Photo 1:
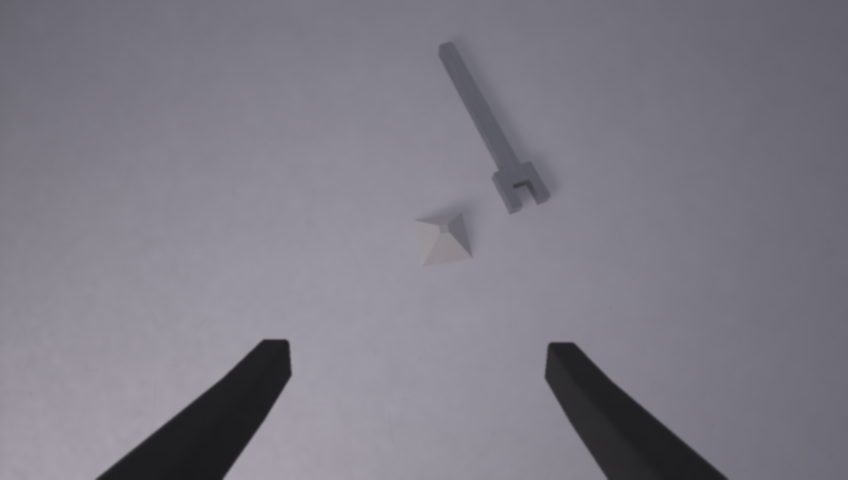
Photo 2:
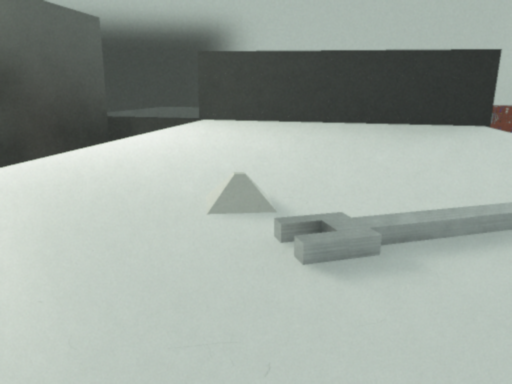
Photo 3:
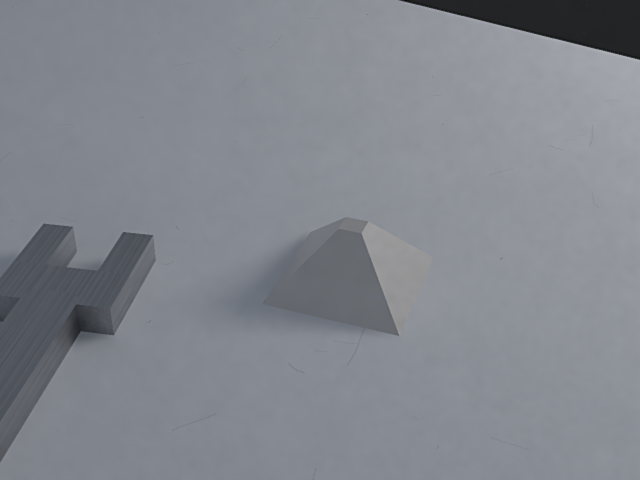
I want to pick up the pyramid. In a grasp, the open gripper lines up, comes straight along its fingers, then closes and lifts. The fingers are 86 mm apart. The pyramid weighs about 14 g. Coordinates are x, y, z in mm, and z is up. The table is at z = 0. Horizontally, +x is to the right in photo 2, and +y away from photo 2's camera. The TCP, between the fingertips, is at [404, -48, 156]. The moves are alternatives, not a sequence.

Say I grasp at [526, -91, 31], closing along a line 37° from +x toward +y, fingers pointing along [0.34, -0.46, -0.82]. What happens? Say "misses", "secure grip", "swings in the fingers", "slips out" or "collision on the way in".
misses

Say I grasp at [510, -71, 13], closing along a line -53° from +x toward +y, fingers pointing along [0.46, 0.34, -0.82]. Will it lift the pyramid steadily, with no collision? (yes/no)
no

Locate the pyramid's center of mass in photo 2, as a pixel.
[239, 194]

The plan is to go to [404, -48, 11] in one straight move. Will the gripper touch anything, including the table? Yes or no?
No
